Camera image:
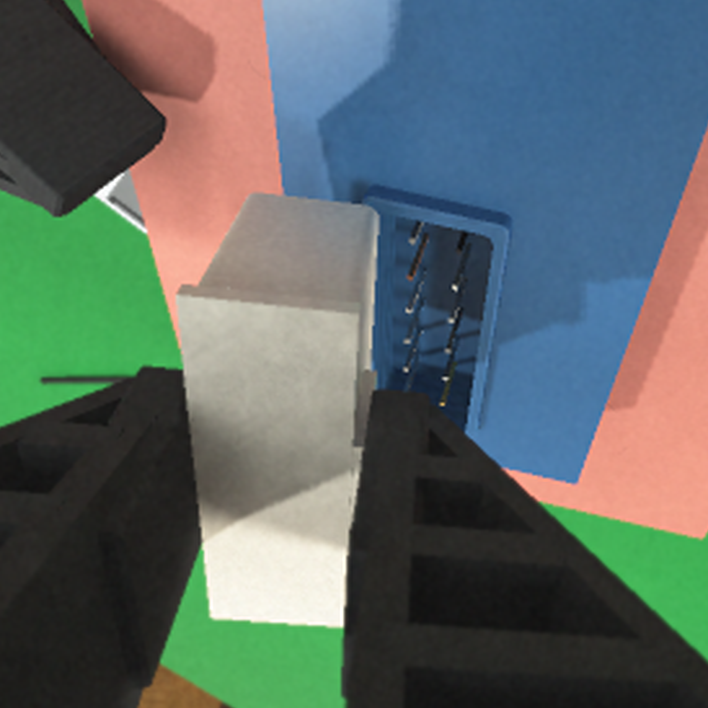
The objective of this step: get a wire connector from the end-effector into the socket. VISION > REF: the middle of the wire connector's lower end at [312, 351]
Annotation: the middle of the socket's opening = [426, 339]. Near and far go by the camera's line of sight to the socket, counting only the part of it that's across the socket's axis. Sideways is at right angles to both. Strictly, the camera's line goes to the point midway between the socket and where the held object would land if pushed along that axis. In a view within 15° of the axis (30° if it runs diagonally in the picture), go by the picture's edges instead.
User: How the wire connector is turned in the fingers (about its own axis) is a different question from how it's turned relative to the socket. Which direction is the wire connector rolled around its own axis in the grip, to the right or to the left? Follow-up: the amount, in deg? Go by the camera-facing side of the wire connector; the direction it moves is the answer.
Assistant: 0 deg

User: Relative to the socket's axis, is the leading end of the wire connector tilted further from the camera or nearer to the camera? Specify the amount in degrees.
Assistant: 18 deg further

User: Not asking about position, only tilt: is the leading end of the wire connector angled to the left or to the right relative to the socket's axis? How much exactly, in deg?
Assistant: 6 deg left

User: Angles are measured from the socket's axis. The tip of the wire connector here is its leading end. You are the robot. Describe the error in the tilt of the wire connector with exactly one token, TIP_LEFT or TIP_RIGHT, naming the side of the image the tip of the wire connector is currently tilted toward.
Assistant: TIP_LEFT

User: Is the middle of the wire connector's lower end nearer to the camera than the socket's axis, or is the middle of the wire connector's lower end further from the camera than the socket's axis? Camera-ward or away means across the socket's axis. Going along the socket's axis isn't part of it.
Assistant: Nearer

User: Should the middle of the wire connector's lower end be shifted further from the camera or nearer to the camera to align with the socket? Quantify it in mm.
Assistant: 3 mm further
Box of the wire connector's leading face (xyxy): [245, 189, 379, 476]
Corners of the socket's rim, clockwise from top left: [374, 210], [494, 237], [465, 435], [374, 415]
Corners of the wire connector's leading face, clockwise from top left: [245, 189], [379, 205], [364, 476], [258, 467]
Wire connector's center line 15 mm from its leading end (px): [292, 422]
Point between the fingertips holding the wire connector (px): [288, 453]
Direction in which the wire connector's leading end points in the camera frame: [-0.02, -0.62, 0.79]
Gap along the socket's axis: 12 mm
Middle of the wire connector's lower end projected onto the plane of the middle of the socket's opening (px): [341, 287]
